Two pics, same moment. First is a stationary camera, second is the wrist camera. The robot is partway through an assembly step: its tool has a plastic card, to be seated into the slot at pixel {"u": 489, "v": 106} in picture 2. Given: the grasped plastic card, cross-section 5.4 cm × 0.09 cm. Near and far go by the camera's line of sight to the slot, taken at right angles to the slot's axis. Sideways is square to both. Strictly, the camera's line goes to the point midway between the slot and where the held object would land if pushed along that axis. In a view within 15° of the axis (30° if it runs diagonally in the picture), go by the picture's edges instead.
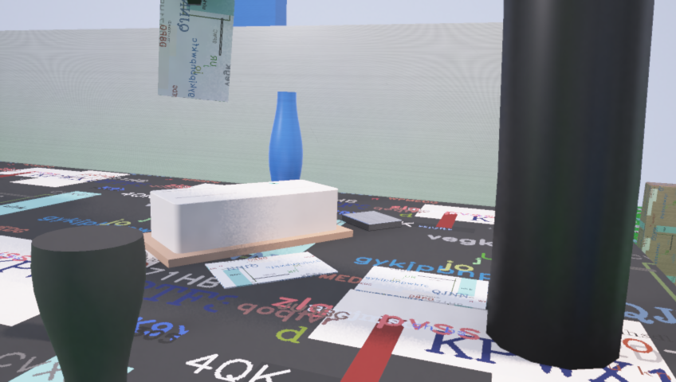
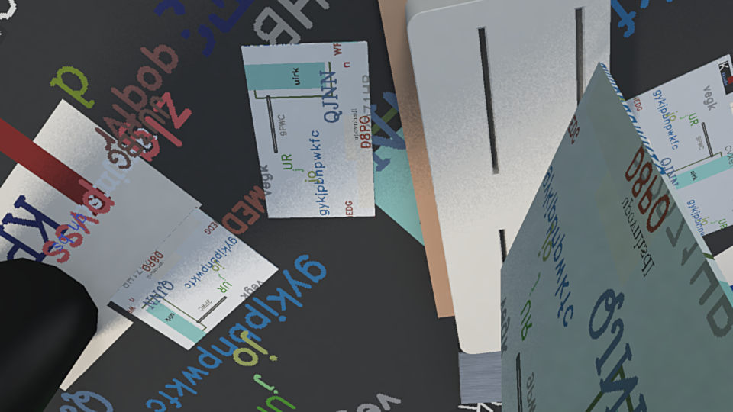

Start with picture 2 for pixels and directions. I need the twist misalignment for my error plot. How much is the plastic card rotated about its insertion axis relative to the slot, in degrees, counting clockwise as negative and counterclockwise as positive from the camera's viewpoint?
-25°
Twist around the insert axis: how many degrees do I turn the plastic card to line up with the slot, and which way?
25°, counterclockwise
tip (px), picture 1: [193, 98]
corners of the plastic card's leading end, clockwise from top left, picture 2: [595, 67], [600, 68], [505, 266], [502, 264]
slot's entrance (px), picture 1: [208, 195]
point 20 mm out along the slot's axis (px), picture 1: [208, 171]
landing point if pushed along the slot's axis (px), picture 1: [194, 196]
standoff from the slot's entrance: 79.2 mm
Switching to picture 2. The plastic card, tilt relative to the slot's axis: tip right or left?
right
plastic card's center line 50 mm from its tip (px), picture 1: [196, 33]
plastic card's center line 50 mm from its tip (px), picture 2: [571, 345]
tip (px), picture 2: [545, 178]
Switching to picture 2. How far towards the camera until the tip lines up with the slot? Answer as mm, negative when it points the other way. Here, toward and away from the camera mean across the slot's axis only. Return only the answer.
-10.6
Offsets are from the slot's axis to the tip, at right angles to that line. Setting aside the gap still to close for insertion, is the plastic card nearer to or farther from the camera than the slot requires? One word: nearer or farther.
nearer
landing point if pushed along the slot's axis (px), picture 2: [489, 74]
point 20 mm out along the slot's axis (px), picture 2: [499, 127]
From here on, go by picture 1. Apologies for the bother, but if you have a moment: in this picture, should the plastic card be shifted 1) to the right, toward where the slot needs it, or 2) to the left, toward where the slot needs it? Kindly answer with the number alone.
1
